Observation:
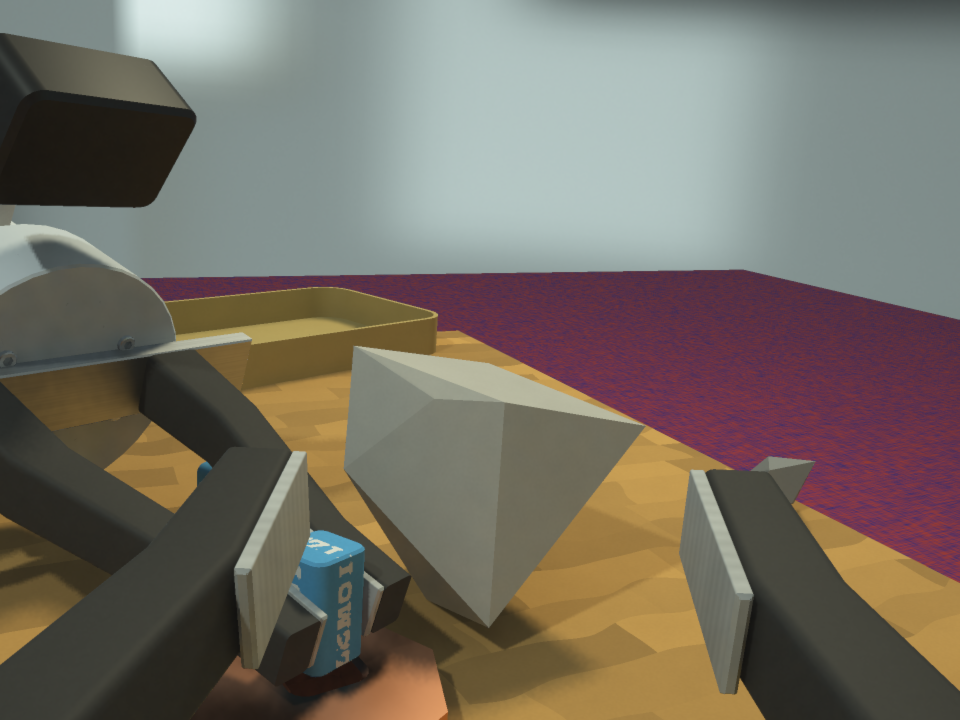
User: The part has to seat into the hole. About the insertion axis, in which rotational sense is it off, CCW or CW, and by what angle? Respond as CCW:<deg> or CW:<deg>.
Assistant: CCW:21

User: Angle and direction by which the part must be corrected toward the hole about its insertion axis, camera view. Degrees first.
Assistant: 21° clockwise

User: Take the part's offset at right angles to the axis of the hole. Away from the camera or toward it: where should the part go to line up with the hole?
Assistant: Toward it

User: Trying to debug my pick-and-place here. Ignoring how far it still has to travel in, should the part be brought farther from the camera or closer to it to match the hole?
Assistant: Closer

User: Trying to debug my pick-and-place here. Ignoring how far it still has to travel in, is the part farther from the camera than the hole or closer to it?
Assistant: Farther

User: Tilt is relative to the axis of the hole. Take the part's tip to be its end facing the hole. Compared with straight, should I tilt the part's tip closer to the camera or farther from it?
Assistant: Farther from the camera.

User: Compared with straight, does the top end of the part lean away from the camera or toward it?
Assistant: away
